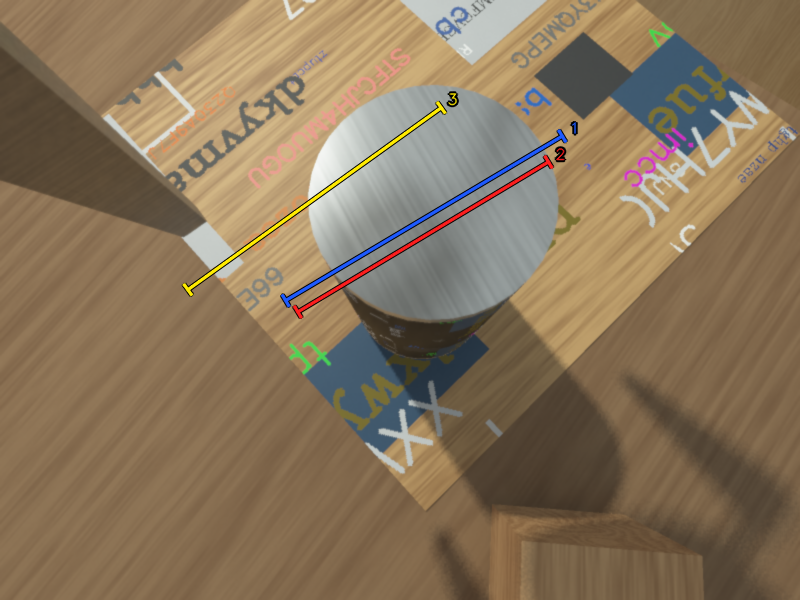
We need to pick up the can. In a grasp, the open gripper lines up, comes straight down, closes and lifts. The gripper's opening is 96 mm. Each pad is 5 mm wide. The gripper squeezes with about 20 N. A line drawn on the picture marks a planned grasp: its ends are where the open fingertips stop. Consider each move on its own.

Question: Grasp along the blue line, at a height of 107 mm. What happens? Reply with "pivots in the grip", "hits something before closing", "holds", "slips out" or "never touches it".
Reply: holds

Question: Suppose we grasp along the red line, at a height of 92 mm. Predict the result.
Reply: It's held firmly, and lifts cleanly.
